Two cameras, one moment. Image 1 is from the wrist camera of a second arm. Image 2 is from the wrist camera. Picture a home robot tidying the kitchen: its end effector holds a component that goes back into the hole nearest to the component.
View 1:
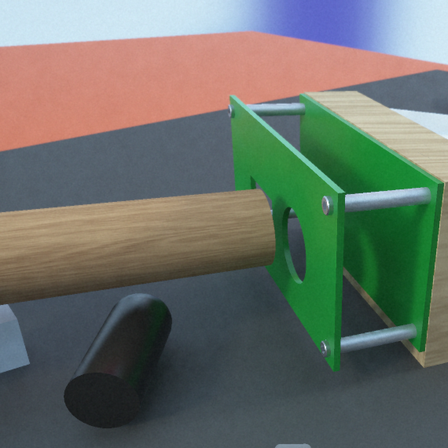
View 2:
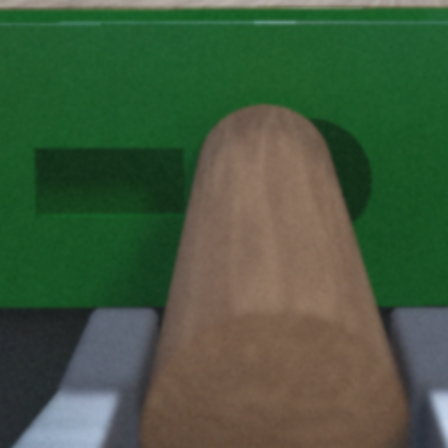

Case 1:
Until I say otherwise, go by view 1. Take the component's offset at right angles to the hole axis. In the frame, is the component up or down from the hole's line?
It's up from the line in the frame.
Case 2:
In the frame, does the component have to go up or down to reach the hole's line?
It has to go down in the frame.
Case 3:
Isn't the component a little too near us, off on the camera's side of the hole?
No
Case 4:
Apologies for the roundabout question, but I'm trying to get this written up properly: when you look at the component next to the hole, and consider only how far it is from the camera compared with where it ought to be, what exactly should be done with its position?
Move it closer to the camera
